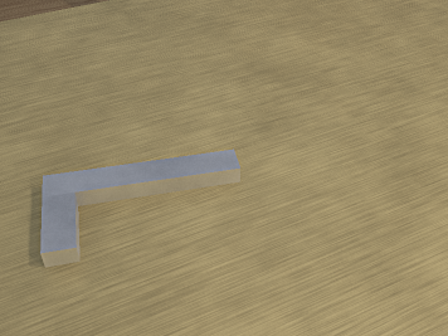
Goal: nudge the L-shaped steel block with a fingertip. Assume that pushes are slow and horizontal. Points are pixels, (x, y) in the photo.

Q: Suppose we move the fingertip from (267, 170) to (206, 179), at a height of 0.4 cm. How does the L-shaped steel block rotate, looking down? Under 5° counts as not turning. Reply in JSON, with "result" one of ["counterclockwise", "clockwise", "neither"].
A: {"result": "neither"}
